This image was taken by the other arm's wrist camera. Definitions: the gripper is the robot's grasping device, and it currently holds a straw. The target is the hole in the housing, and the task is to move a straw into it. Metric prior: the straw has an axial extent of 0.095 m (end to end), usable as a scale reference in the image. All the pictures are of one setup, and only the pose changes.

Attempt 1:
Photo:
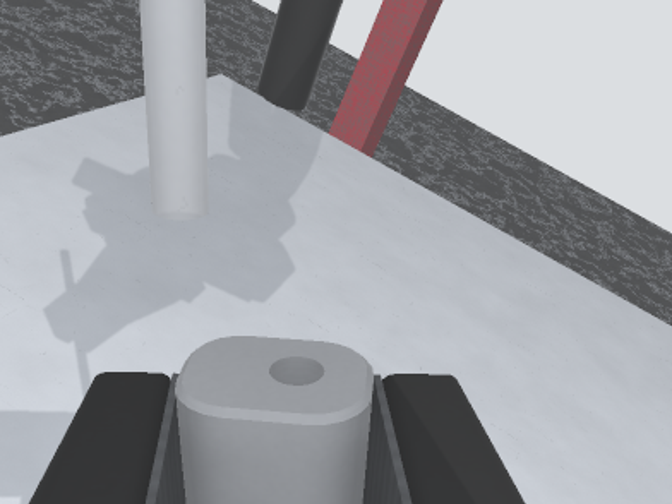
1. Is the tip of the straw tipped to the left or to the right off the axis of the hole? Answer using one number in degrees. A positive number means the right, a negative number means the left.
-2

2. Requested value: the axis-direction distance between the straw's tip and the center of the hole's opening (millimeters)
14.7 mm

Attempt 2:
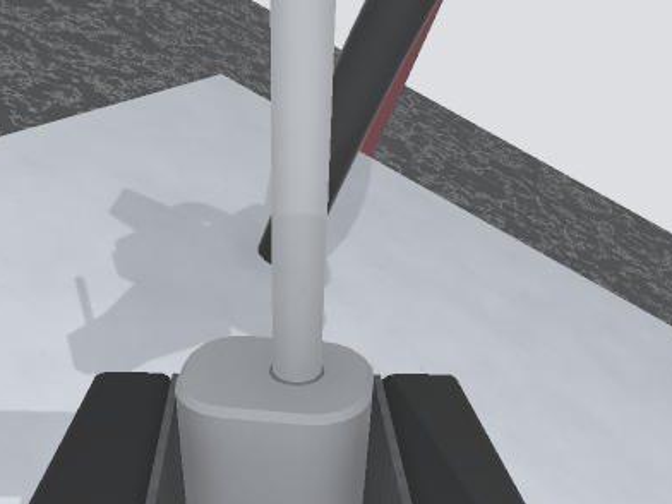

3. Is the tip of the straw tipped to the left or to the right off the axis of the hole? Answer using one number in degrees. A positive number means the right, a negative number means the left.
0

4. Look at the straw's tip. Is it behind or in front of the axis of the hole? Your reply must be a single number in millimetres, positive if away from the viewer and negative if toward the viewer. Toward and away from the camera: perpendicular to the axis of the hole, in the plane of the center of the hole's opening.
0.0

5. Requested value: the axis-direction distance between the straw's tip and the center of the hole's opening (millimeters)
0.2 mm

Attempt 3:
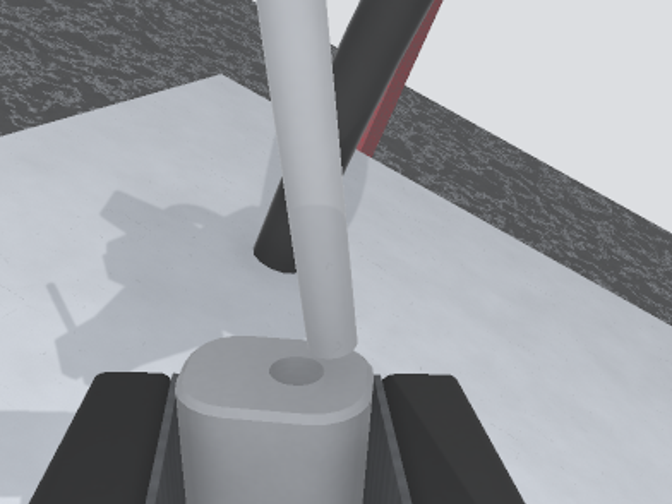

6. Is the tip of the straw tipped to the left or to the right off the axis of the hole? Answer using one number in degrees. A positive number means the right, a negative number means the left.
8

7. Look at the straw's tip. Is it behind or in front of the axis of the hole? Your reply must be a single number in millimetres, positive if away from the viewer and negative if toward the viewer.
-0.1

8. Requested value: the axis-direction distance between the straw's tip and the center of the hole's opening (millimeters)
2.9 mm
